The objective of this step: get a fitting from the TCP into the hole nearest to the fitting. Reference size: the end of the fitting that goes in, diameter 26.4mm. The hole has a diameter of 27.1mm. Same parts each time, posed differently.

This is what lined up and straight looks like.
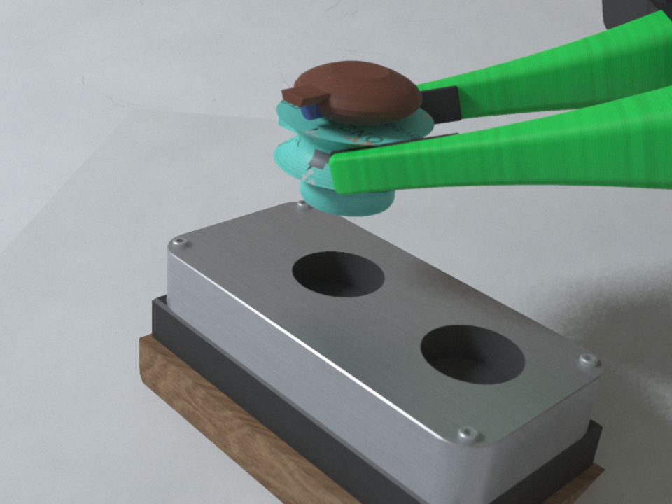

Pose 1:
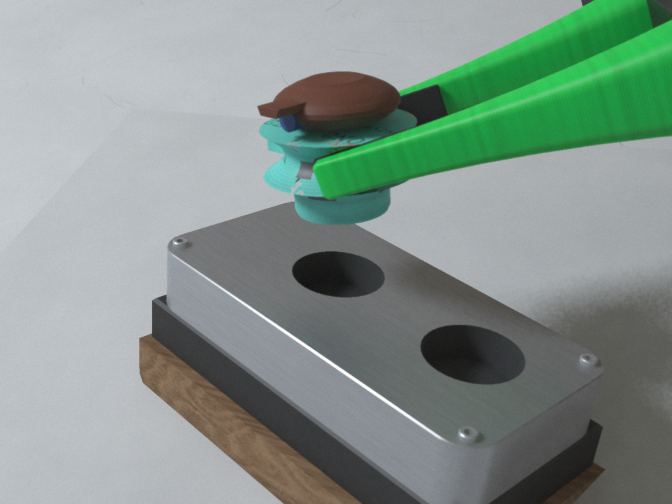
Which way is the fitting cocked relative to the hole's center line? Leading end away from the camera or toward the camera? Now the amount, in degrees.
toward, 5 degrees

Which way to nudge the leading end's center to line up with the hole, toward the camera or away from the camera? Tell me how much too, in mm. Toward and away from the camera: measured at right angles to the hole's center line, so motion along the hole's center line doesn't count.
away, 2.7 mm
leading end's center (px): (343, 208)
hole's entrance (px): (338, 273)
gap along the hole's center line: 22.0 mm

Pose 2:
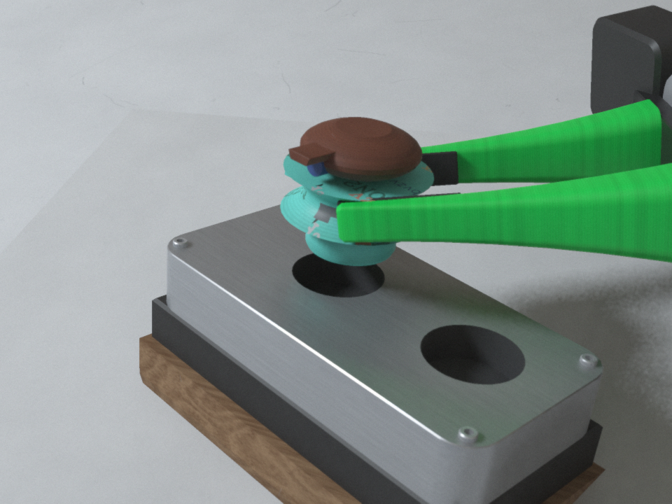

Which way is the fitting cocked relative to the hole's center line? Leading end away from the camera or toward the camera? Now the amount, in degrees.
0 degrees

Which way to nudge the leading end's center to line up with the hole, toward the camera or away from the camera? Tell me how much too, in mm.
toward, 4.7 mm
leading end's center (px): (350, 244)
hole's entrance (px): (338, 273)
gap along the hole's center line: 7.2 mm

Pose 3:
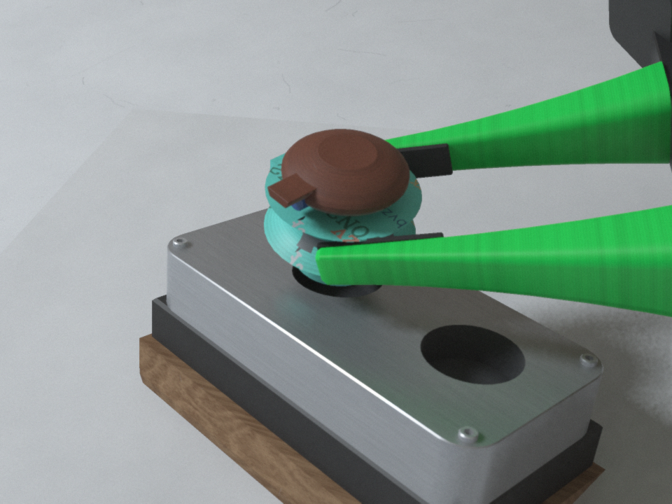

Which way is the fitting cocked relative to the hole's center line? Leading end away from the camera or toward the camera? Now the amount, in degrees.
away, 14 degrees

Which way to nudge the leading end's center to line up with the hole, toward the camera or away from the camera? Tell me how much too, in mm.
away, 1.9 mm
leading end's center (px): (337, 255)
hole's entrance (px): (338, 273)
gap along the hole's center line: 6.9 mm

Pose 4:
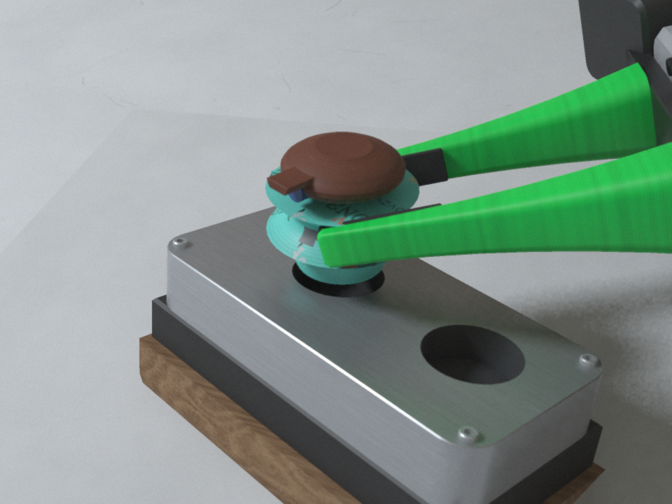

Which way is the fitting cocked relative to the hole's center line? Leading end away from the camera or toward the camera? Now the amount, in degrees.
away, 5 degrees

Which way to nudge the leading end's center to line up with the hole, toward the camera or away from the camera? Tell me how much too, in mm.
toward, 0.1 mm
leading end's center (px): (340, 259)
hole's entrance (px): (338, 273)
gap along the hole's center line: 4.5 mm

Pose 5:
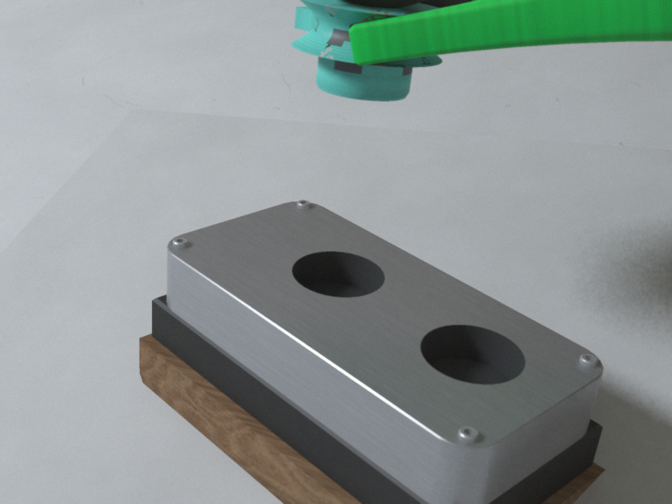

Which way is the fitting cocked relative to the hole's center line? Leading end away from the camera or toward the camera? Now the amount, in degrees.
toward, 7 degrees

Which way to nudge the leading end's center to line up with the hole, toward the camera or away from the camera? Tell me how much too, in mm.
toward, 16.8 mm
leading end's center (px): (362, 90)
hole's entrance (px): (338, 273)
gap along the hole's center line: 49.7 mm

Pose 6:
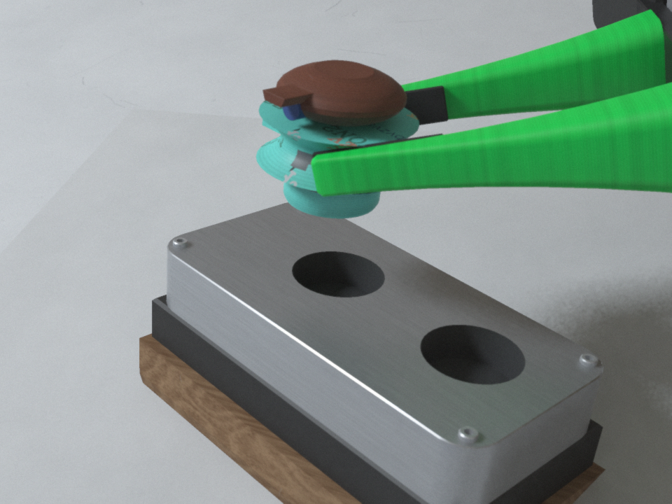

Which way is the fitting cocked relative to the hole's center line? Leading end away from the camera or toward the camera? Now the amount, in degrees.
0 degrees

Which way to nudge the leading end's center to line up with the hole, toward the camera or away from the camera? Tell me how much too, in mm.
away, 3.8 mm
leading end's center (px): (331, 198)
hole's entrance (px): (338, 273)
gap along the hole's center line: 25.2 mm

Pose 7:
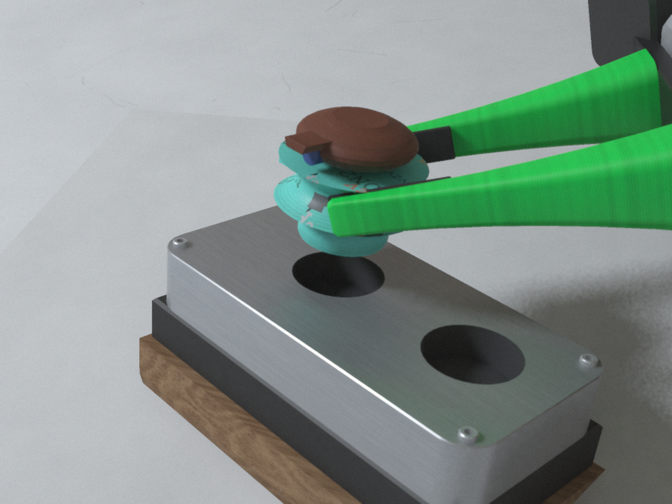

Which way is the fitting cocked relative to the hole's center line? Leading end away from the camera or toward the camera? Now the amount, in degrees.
away, 1 degree

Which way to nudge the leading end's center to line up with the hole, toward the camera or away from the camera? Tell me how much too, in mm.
toward, 4.5 mm
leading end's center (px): (342, 235)
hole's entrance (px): (338, 273)
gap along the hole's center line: 10.2 mm
